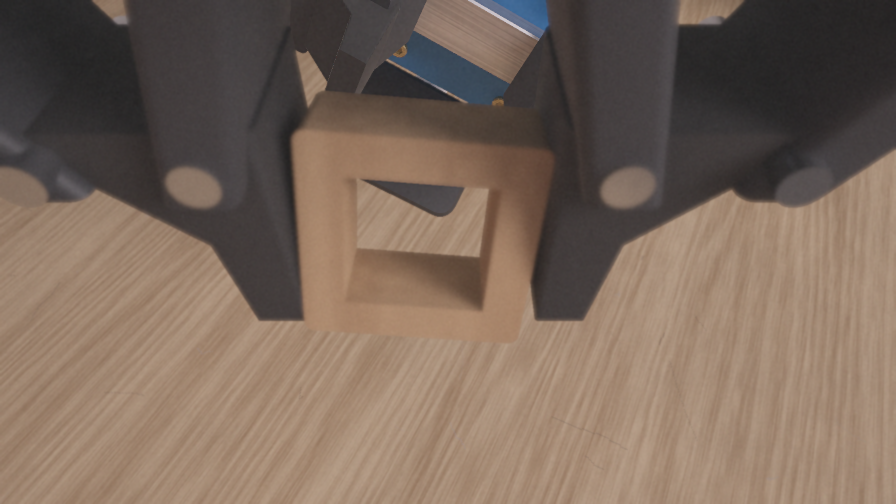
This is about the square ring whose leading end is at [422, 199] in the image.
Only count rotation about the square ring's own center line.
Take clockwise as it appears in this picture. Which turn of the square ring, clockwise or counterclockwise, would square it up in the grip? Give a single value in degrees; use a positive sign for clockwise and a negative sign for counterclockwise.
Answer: -5
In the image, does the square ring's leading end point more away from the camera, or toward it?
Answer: Away
